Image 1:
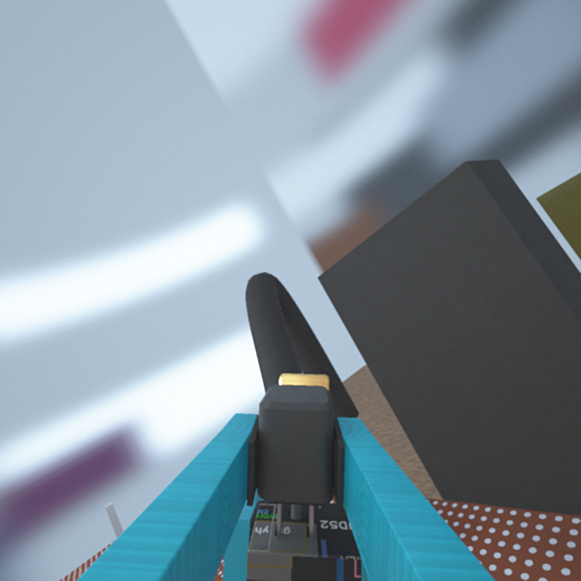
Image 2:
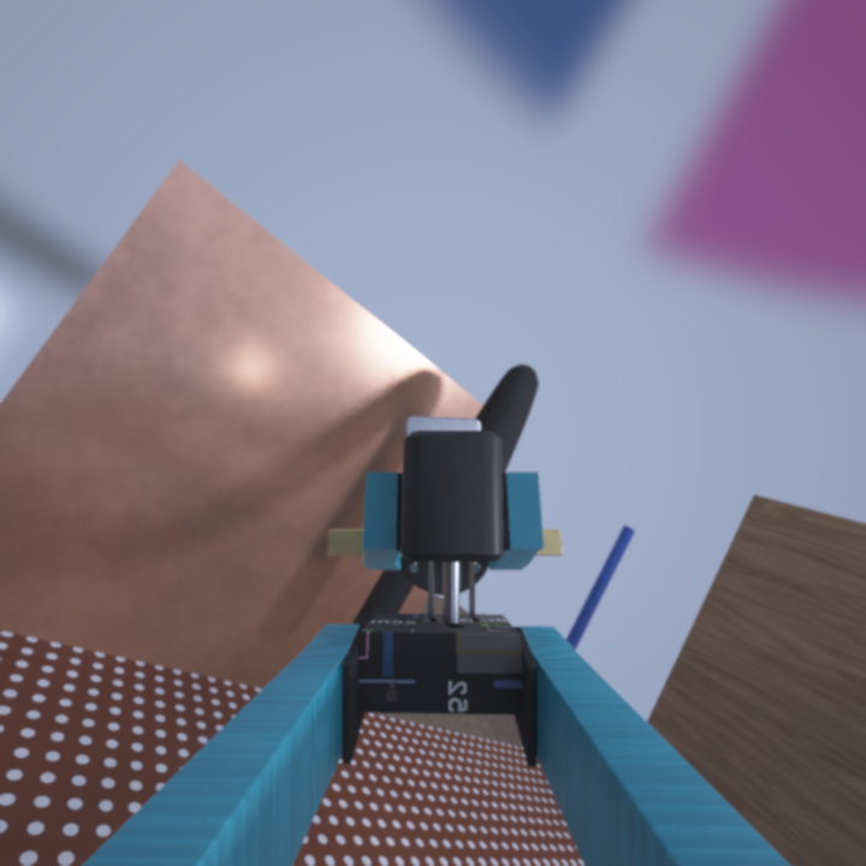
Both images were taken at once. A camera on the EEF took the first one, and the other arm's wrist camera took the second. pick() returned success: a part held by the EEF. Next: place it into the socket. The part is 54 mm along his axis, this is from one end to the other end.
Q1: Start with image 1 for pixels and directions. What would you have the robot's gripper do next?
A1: Move the part 1 mm left and 3 mm away from the camera. Then push it straight in.
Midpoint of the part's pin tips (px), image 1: (295, 526)
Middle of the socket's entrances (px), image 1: (293, 522)
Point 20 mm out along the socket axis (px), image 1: (294, 473)
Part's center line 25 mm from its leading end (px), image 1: (296, 463)
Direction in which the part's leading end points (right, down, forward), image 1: [-0.01, 1.00, -0.08]
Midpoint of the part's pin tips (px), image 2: (451, 620)
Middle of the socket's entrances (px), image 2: (455, 622)
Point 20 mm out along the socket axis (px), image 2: (454, 551)
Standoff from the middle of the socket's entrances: 0 mm
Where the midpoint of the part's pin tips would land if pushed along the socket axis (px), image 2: (451, 621)
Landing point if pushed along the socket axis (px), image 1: (295, 527)
